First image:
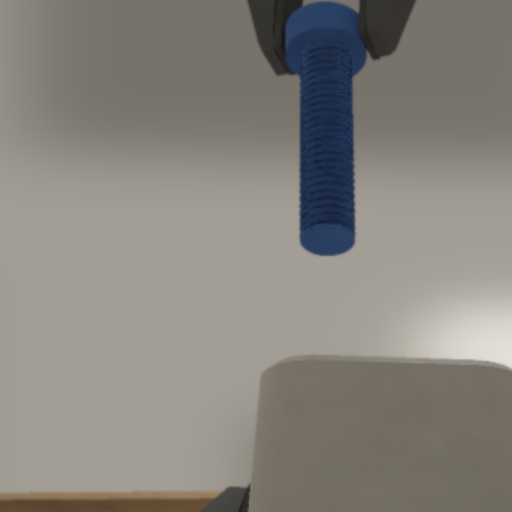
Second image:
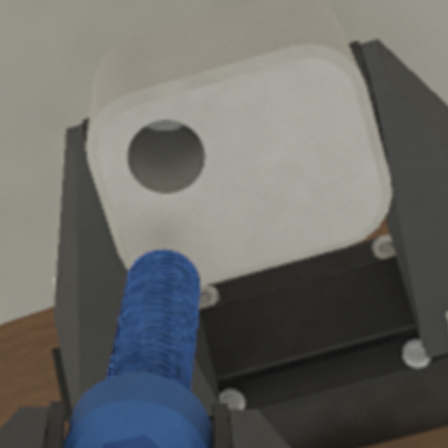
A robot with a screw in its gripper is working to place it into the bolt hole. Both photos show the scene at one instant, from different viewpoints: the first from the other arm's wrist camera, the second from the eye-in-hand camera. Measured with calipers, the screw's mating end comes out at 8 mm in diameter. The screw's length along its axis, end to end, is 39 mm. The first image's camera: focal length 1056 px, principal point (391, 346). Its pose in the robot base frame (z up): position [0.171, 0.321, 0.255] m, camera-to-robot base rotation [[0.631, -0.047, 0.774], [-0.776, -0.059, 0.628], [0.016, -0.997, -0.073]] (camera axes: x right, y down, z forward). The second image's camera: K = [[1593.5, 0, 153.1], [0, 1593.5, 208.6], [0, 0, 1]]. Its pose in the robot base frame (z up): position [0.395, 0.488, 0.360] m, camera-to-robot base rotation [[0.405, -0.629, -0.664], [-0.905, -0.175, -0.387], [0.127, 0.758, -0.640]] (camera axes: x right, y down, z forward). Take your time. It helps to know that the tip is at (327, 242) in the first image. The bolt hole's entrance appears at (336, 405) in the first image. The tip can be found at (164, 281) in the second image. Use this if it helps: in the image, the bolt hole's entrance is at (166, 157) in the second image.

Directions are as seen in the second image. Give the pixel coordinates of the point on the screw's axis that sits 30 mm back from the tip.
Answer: (143, 417)
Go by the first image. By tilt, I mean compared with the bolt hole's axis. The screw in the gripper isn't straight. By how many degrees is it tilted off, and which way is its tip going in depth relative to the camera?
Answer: 1.9°, tip toward the camera
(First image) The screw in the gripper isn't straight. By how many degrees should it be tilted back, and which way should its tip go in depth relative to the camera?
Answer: 1.9°, tip away from the camera
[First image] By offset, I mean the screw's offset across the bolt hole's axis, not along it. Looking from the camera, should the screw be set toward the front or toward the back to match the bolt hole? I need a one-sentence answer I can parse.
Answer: It should be set toward the back.
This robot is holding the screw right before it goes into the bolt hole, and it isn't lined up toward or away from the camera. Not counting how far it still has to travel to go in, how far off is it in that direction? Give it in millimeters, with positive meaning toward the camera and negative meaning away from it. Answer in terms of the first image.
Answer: +5.7 mm
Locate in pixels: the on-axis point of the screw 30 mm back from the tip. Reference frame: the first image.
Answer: (326, 73)
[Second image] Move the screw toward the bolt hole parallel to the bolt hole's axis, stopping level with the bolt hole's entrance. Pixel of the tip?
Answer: (162, 206)
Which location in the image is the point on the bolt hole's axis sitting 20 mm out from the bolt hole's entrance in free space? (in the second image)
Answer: (167, 220)
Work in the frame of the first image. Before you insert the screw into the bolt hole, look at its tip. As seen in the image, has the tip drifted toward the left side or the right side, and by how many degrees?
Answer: The right side, 3.5 degrees
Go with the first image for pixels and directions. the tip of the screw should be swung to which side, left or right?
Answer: left
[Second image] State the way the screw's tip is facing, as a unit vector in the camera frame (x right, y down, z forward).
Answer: [0.07, -0.36, 0.93]
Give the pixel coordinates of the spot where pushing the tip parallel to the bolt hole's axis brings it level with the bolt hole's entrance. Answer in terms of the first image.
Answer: (318, 388)
